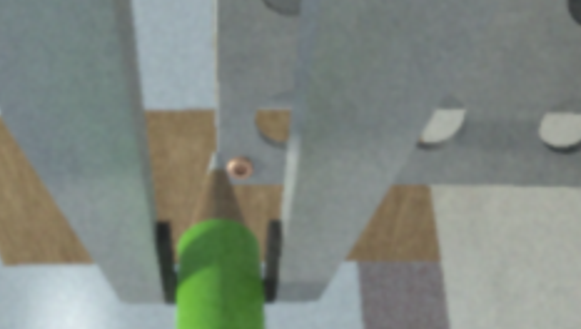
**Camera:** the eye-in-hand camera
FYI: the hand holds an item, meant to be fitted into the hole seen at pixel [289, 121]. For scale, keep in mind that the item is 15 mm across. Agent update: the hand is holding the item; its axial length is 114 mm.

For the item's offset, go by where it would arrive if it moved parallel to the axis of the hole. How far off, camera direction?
2.4 mm too close to the camera.

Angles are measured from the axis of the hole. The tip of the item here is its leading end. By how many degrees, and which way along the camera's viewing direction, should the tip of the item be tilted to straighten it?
2° away from the camera

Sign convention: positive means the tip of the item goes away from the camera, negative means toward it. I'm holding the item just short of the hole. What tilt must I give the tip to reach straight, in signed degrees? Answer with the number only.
2

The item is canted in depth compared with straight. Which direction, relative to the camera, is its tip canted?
Toward the camera

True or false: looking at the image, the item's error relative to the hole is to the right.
False

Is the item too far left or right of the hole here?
left

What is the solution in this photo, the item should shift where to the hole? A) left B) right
B
